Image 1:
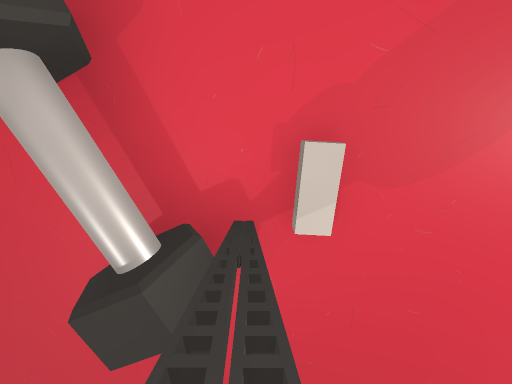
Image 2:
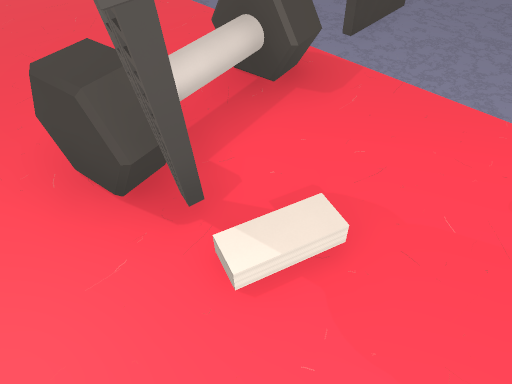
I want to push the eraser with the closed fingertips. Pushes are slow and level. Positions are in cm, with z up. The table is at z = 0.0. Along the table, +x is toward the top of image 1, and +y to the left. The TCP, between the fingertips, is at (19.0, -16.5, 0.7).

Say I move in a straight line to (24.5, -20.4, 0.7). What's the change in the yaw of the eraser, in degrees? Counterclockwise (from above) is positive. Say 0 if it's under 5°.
-17
